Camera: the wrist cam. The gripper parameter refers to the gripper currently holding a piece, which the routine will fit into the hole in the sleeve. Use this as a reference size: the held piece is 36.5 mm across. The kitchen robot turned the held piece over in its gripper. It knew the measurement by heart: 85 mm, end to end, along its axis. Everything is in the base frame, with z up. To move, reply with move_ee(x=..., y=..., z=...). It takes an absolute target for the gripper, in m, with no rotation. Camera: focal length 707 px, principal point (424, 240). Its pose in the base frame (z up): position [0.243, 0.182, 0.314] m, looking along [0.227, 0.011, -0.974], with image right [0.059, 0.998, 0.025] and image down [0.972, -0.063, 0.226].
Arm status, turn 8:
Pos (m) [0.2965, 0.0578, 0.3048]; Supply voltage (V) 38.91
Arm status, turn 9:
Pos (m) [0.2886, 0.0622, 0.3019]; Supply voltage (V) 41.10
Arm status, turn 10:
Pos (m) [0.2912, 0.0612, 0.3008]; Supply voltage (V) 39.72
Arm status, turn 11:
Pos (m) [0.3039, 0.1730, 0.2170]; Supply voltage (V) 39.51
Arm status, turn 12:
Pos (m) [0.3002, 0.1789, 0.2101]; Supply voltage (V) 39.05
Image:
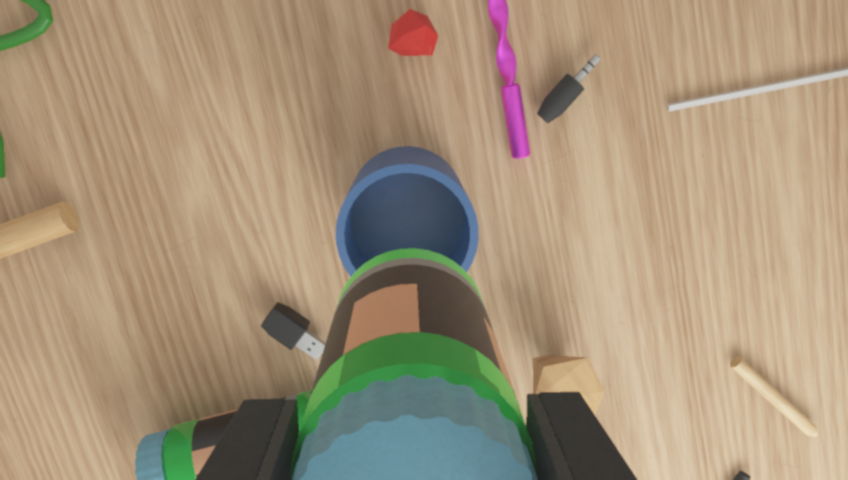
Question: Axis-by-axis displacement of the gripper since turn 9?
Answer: [0.0116, 0.1167, -0.0918]
